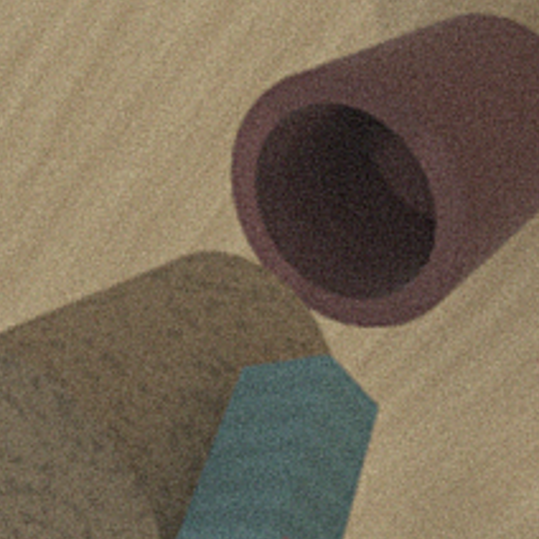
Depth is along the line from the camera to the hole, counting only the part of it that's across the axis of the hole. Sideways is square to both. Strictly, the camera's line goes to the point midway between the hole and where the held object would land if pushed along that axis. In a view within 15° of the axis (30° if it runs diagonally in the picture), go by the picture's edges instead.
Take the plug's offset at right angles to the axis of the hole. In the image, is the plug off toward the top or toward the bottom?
Bottom

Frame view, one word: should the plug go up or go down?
up
